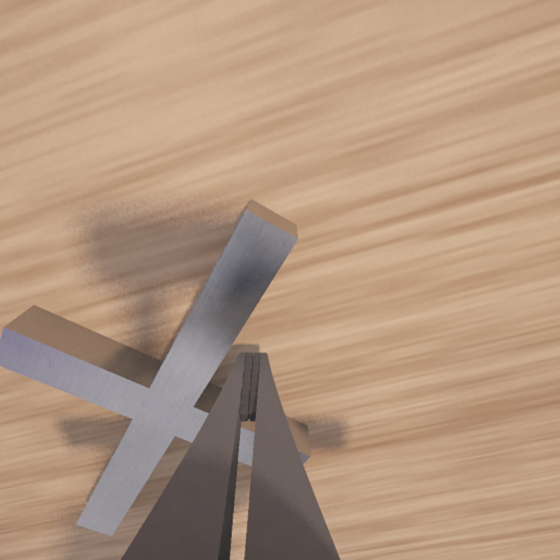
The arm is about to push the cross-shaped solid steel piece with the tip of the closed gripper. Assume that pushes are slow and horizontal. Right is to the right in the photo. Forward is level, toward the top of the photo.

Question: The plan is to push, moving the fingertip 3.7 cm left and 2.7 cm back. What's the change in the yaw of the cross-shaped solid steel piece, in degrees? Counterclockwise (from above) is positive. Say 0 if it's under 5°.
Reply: 0

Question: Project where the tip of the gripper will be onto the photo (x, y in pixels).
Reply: (159, 413)

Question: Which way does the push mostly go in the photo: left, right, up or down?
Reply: left

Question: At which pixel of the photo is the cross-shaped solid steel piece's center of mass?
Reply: (168, 398)

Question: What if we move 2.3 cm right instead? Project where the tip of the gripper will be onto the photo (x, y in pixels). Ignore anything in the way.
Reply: (318, 356)

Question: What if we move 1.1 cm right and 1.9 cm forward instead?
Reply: (286, 307)
